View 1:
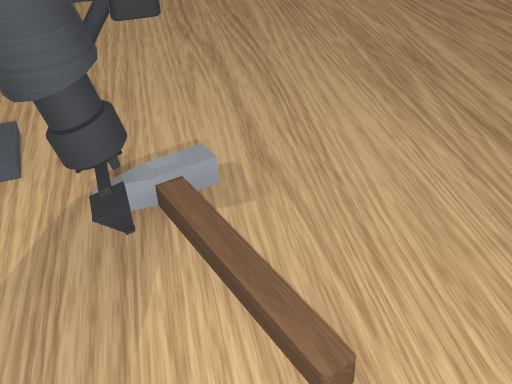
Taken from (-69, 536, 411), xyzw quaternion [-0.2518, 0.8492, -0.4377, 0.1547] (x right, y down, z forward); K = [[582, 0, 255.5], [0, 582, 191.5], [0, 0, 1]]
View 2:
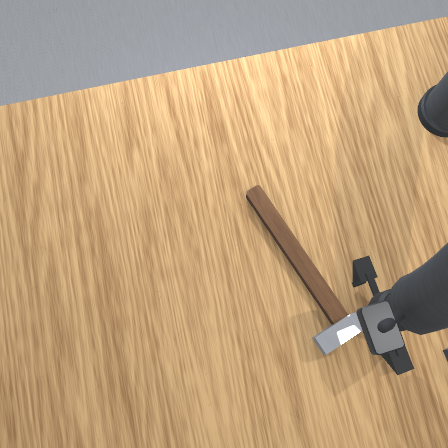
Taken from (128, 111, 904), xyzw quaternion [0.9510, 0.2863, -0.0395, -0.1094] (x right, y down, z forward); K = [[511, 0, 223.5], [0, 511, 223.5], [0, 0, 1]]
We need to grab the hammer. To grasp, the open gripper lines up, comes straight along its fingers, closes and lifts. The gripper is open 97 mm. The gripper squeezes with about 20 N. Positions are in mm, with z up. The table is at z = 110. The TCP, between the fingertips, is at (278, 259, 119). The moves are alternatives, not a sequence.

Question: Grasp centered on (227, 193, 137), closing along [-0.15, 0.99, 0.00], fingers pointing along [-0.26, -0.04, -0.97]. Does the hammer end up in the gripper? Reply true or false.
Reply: false

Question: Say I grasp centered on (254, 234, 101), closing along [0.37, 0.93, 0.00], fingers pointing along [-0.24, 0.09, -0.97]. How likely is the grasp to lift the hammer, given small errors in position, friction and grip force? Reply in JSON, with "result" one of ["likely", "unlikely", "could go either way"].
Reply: {"result": "unlikely"}

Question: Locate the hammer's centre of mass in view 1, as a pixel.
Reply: (174, 187)

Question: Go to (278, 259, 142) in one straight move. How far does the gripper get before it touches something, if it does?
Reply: All the way
